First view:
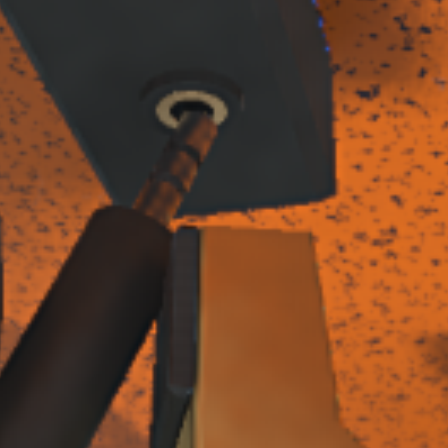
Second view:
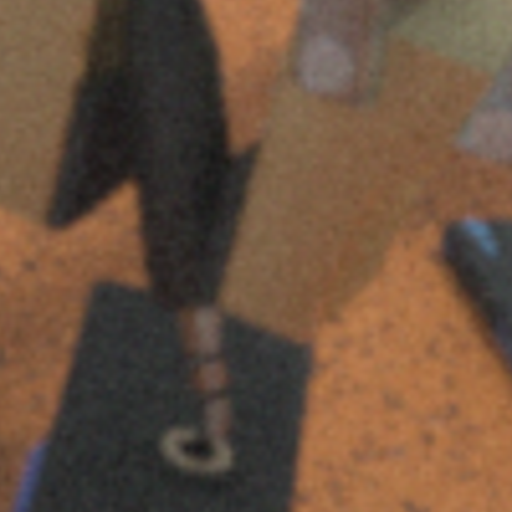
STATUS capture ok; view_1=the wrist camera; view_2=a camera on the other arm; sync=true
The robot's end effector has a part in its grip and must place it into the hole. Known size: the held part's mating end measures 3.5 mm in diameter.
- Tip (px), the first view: [202, 119]
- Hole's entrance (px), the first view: [191, 111]
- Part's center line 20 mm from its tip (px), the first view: [107, 295]
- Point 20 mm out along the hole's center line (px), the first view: [184, 307]
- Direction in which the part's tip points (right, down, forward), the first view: [0.45, -0.66, 0.60]
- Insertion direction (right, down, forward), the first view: [0.09, -0.76, 0.64]
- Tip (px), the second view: [213, 436]
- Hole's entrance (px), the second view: [197, 450]
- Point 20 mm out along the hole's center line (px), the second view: [247, 265]
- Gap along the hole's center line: 1.5 mm
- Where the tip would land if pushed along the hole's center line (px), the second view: [209, 449]
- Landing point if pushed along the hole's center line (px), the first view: [202, 106]

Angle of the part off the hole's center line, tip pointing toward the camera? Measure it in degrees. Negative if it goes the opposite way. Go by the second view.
8

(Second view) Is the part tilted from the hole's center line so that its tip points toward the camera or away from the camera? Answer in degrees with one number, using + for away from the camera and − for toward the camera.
-8

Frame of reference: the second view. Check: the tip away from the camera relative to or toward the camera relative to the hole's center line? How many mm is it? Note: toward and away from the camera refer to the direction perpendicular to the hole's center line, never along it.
Away, 0.6 mm

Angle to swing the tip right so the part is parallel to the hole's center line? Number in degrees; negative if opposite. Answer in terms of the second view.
-20

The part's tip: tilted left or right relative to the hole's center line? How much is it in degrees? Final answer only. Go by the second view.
Right, 20°

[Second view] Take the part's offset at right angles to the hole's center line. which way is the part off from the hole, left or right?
right

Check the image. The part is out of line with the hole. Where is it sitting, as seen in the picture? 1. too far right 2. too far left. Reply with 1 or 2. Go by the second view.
1

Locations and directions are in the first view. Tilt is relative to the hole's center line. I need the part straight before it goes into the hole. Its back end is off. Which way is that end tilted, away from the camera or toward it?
Toward the camera.
